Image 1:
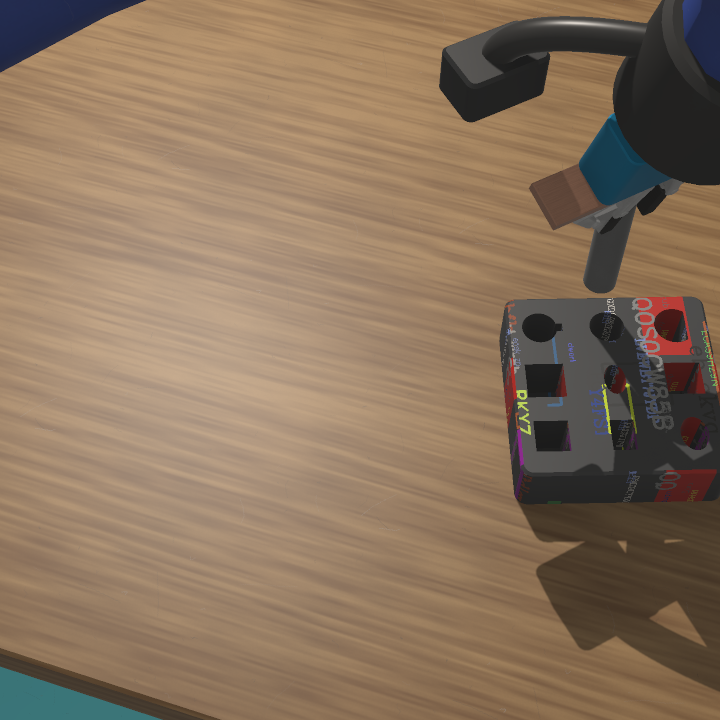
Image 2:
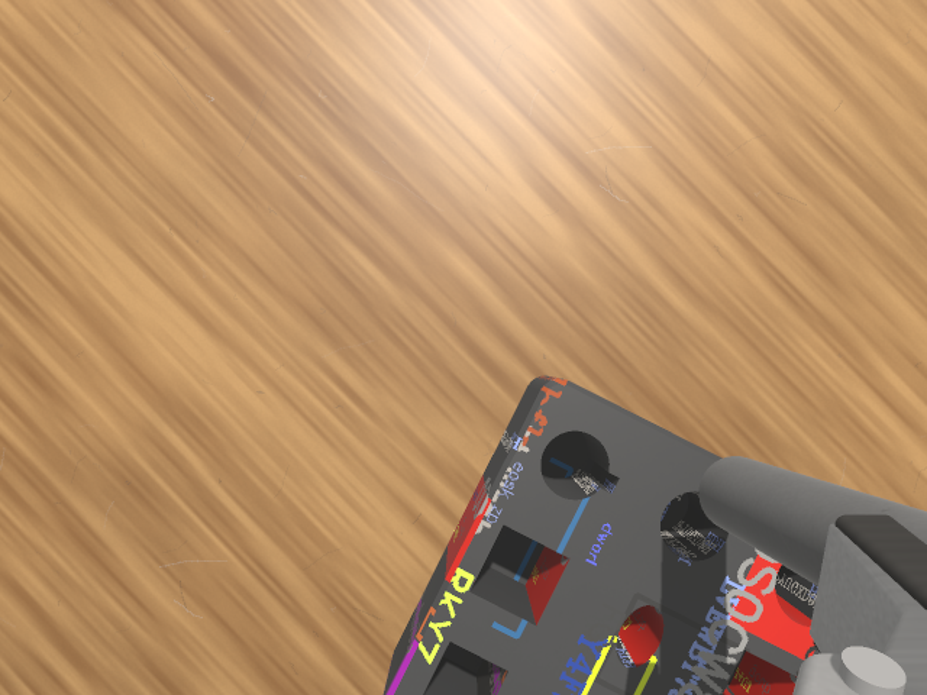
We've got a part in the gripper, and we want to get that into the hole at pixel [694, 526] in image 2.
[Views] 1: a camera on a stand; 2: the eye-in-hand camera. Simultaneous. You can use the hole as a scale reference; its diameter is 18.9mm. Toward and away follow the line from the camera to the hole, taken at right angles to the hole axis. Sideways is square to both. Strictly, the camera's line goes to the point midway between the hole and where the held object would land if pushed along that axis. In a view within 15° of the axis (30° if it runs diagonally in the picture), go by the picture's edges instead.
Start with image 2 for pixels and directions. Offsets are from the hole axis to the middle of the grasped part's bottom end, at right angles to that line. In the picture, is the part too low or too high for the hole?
It's too high in the picture.
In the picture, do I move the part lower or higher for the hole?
Move it lower in the picture.
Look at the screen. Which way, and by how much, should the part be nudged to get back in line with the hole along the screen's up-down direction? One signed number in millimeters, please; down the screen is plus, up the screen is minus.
+12.4 mm
